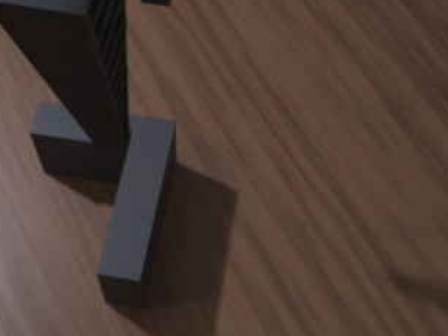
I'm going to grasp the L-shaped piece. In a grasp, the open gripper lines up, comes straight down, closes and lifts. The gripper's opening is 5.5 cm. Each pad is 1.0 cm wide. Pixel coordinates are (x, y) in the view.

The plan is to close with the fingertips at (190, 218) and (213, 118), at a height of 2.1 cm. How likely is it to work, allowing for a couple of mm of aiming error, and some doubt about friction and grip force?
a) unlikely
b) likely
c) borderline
a
